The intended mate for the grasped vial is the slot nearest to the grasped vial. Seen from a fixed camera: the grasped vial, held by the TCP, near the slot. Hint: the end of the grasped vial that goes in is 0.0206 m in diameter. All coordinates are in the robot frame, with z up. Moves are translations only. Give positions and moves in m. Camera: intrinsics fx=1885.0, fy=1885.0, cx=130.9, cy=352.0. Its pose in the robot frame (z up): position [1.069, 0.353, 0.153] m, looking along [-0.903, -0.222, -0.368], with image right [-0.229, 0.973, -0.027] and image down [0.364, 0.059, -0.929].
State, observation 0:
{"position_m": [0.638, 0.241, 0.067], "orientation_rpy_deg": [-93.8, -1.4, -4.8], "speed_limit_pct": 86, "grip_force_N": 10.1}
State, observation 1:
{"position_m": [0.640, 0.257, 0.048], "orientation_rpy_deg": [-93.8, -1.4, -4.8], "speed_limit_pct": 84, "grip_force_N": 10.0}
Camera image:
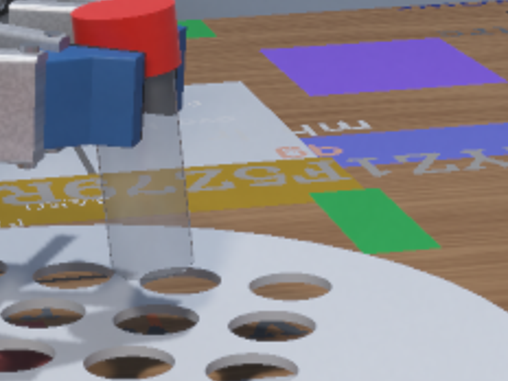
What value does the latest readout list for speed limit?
84%
